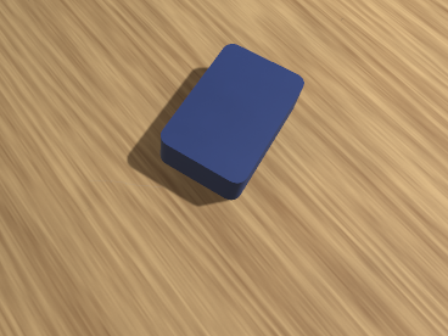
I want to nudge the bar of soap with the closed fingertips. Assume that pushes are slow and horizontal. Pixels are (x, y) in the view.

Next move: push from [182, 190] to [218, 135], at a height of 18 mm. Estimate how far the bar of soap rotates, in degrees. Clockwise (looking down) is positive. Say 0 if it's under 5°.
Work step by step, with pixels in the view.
In the view, it goes mostly up.
The center of mass is at [231, 118]. Projected to the push's height, it's at [232, 114].
The push's line passes through the center of mass.
Pushing up, through the center of mass, slides it with almost no turn.
Answer: 0
